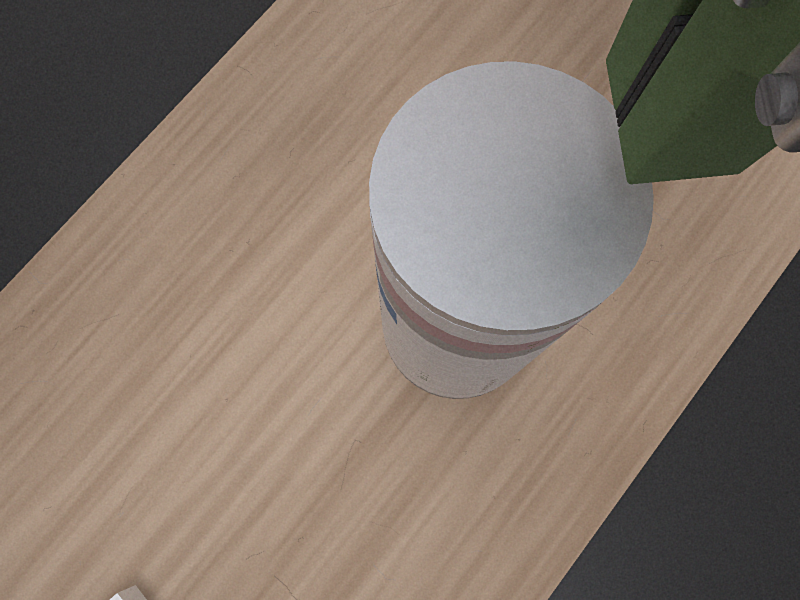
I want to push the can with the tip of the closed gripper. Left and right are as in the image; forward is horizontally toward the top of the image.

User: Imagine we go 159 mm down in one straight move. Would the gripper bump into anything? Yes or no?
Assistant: Yes
